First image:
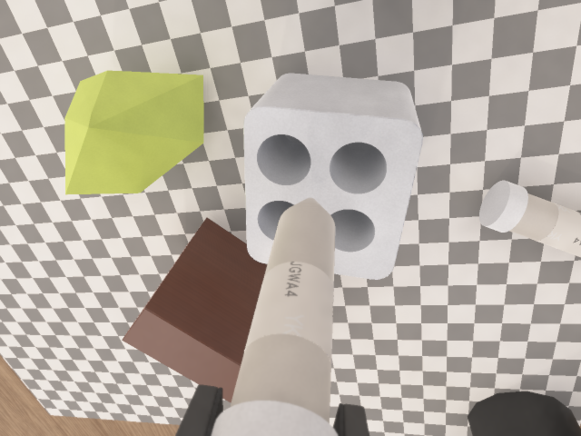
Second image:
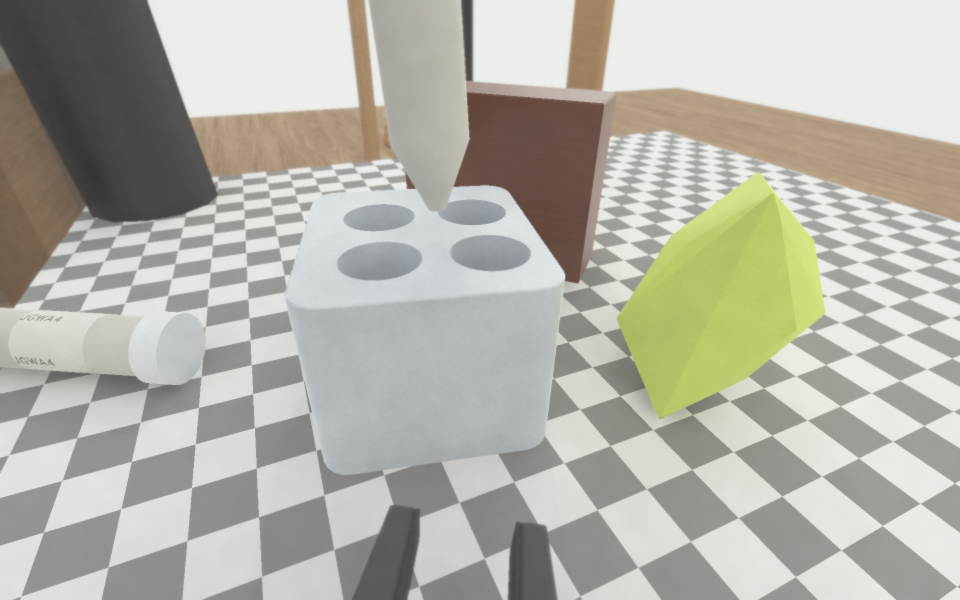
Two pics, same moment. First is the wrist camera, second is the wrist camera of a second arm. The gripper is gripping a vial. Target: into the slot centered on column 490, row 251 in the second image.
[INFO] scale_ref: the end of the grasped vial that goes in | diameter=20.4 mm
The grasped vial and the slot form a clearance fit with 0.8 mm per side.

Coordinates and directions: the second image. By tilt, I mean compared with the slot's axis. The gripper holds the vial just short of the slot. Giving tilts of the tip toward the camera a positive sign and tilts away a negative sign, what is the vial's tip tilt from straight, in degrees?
-2°

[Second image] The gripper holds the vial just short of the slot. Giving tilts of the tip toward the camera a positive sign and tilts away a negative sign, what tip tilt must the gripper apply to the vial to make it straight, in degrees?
+2°

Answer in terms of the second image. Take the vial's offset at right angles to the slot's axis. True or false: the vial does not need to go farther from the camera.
True

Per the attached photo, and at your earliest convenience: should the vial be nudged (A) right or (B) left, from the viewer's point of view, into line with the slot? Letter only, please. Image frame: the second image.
A

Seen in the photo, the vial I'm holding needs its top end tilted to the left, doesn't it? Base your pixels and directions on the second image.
No

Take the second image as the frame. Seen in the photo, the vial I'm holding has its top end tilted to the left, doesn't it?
Yes
